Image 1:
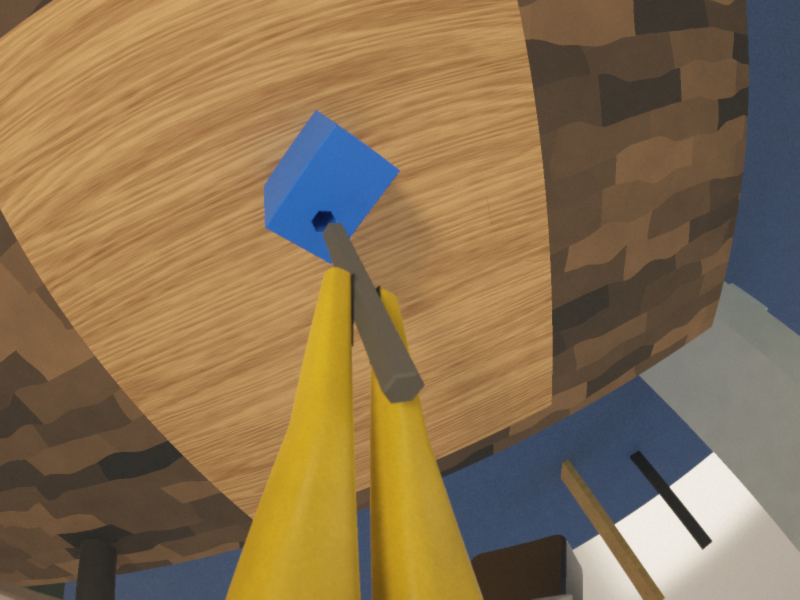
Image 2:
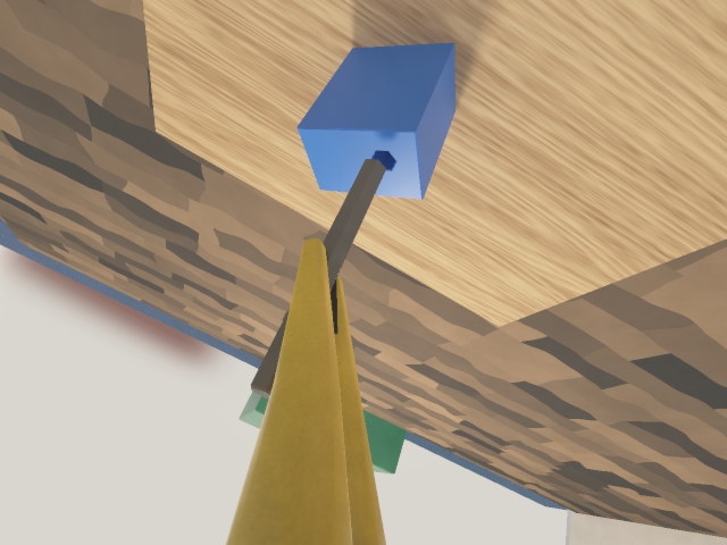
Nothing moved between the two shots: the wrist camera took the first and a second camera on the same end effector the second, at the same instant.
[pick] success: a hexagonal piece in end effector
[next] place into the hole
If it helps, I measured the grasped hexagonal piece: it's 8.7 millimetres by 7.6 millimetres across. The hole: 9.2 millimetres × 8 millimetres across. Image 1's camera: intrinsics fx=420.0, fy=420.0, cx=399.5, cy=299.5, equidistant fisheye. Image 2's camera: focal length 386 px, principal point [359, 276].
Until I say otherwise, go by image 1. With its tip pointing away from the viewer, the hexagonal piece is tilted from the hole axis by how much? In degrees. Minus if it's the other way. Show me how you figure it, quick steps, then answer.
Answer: Tip at [334, 232]
50 mm back along its center line: [367, 307]
If it were straight, that would be at [368, 307]
The difference has a component of 1.0 px toward the viewer
At about 3.34 px/mm, that's 1.0 / 3.34 = 0.3 mm
Its tail end leans asin(0.3 / 50) = 0° that way
Final answer: 0

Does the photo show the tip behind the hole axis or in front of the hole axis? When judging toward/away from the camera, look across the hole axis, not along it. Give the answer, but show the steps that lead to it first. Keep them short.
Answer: Image 1: tip at [334, 232], hole at [323, 222]
Image 2: tip at [374, 167], hole at [383, 160]
Let g be the gap along the axis, d the offset away from image 1's camera, and s the offset to the right in image 1
s ≈ 1.9 mm
In image 1 it looks 4.8 mm out along the axis: 0.37 g + 0.93 d - 0.02 s = 4.8
In image 2 it looks 3.2 mm out along the axis: 0.68 g - 0.73 d - 0.05 s = 3.2
Solving: g = 7.3 mm, d = 2.3 mm
Final answer: Behind

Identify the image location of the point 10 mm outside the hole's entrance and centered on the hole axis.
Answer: [328, 232]

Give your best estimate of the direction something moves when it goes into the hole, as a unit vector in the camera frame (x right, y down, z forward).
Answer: [-0.30, -0.51, 0.81]

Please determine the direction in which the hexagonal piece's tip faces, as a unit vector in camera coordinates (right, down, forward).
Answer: [-0.30, -0.50, 0.81]

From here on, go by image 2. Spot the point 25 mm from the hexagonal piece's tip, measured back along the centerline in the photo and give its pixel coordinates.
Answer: [348, 221]

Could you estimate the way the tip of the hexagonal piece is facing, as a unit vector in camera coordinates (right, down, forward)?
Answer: [0.34, -0.80, 0.50]

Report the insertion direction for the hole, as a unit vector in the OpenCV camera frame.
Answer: [0.34, -0.79, 0.51]

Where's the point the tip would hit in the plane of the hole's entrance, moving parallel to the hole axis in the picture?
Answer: [381, 153]

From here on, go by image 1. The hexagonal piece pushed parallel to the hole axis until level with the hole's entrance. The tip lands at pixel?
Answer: [331, 225]
